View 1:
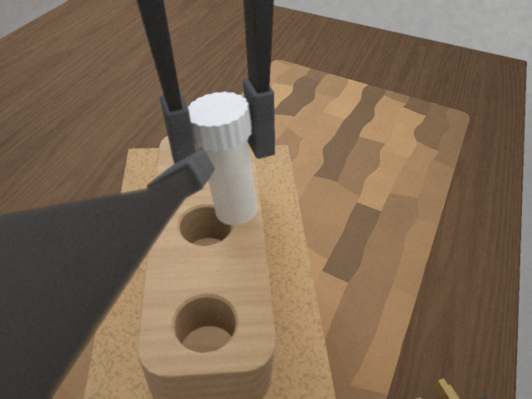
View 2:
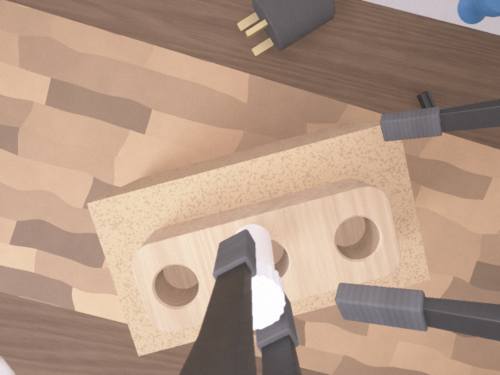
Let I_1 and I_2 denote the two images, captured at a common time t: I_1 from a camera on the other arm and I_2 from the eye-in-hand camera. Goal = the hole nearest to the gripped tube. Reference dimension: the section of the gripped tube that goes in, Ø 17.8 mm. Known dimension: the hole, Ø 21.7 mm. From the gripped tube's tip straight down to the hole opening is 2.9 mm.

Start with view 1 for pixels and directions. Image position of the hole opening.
(205, 224)
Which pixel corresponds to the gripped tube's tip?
(237, 211)
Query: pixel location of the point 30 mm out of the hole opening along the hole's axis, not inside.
(201, 171)
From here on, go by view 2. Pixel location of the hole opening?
(267, 262)
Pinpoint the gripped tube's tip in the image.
(252, 240)
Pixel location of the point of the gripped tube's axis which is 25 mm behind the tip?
(252, 266)
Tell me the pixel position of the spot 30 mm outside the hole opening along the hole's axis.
(272, 287)
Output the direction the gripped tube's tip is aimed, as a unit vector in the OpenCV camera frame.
[0.00, -0.29, 0.96]
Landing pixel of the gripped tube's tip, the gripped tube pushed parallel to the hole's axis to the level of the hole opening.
(252, 239)
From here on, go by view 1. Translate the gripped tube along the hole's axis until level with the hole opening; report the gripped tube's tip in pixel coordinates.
(237, 216)
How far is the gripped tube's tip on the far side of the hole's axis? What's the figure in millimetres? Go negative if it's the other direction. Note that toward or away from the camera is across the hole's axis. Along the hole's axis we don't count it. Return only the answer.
3.9
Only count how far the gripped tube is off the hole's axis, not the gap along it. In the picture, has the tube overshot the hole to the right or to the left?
It has overshot to the right.
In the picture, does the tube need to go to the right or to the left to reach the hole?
It needs to go to the left.
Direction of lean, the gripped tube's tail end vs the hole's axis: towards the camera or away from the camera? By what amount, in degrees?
4° away
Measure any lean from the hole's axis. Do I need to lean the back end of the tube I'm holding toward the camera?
Yes.
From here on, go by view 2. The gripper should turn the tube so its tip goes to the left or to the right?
So the tip goes to the left.
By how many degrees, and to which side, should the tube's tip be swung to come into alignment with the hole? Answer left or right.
3 degrees, left
